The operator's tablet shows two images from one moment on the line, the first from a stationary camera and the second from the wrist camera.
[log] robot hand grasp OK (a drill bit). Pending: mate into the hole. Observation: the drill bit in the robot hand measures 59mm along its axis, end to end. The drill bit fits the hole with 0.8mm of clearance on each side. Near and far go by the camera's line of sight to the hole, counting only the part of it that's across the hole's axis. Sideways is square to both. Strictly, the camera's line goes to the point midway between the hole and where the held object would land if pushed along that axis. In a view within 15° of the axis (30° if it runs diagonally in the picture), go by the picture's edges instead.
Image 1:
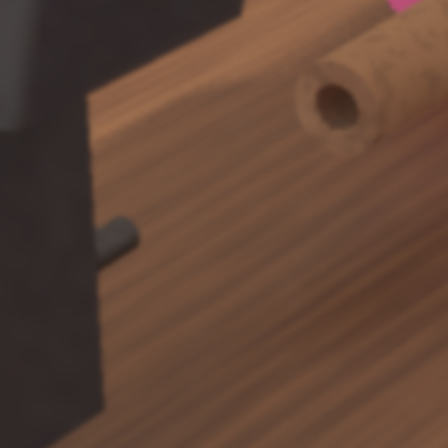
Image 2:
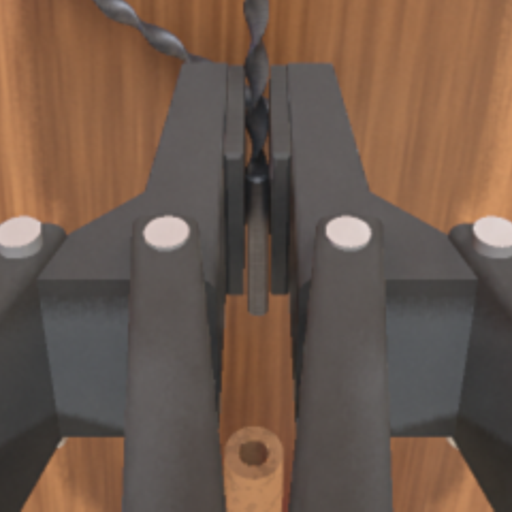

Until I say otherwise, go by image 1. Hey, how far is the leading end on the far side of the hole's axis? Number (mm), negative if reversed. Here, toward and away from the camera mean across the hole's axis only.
0.6
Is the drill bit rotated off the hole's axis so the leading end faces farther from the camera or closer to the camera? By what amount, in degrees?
Unclear from this view: somewhere between 17° closer and 11° farther. A closer look or another angle would help.
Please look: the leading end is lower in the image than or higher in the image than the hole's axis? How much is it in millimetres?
Higher, 0.5 mm
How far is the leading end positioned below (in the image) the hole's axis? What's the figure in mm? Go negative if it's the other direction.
-0.5
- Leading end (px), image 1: [127, 232]
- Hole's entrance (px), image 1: [336, 108]
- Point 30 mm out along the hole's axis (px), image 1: [159, 219]
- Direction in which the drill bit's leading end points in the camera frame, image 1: [0.59, -0.34, 0.73]
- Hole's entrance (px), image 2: [253, 452]
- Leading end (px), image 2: [258, 309]
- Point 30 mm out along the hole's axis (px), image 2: [253, 326]
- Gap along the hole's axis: 33.8 mm
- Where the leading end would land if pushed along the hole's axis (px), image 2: [258, 452]
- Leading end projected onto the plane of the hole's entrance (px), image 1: [330, 106]
